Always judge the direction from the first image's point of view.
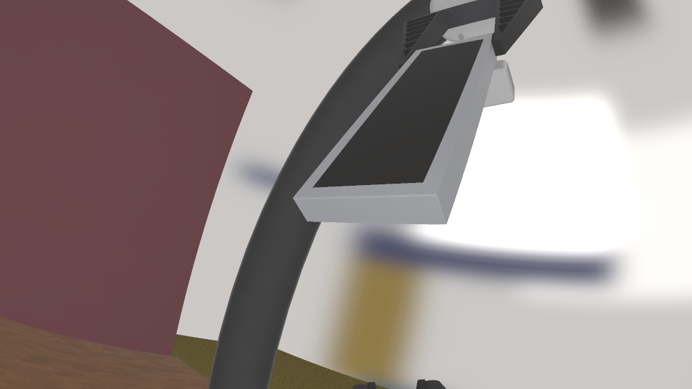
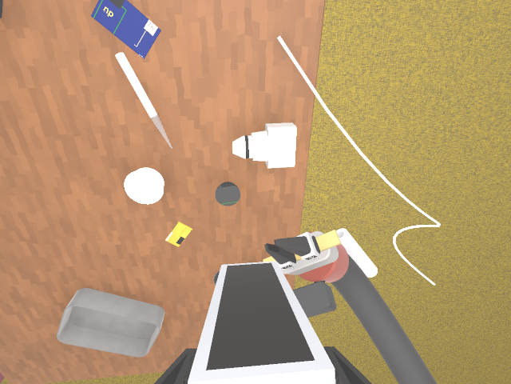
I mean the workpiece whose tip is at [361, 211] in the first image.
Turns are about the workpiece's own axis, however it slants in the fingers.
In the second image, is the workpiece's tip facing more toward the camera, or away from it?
away

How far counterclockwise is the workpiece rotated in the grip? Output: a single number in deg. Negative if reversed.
-2.3

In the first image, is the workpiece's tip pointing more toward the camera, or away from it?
toward
